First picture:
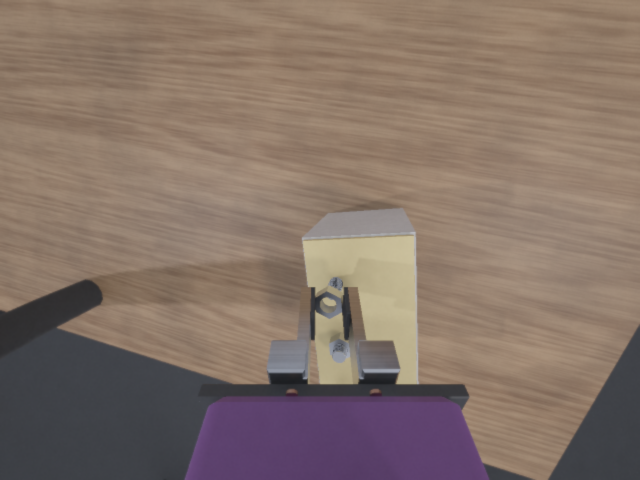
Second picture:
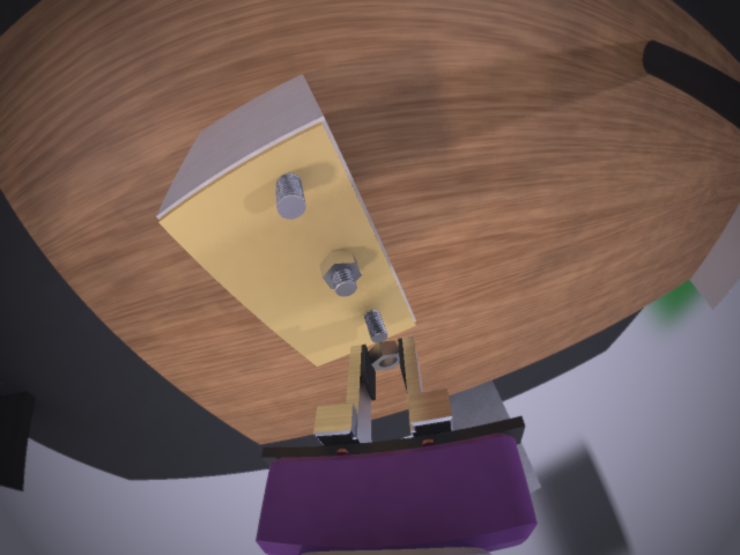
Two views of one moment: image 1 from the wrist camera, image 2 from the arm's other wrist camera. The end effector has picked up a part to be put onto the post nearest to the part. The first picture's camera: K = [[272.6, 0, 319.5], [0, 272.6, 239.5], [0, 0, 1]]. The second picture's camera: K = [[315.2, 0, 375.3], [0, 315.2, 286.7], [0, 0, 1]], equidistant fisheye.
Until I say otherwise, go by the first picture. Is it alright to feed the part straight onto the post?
Yes. It's lined up and straight, so push it straight on.
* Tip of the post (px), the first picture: (332, 293)
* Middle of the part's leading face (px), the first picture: (330, 298)
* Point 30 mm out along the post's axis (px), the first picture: (323, 318)
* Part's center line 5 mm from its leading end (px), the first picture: (329, 302)
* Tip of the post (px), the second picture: (379, 338)
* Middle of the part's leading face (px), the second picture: (383, 348)
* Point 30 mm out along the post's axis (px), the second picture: (396, 385)
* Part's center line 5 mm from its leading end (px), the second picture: (386, 356)
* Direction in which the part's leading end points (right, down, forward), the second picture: [-0.26, -0.72, 0.64]
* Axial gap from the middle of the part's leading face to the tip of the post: 7 mm
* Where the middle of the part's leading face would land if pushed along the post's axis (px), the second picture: (379, 338)
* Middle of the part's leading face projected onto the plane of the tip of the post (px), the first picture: (332, 293)

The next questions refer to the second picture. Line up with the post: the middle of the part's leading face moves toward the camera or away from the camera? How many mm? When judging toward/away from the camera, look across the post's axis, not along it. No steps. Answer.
0 mm
